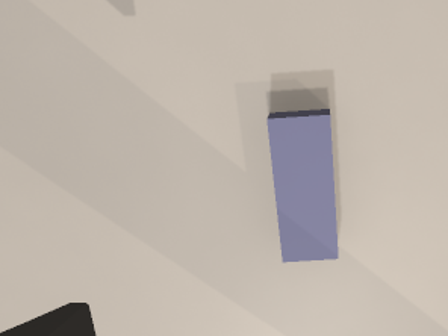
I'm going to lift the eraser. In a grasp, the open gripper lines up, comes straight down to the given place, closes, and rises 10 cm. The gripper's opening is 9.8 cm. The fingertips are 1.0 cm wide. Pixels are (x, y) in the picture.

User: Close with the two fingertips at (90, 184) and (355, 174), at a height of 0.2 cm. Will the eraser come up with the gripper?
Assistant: Yes
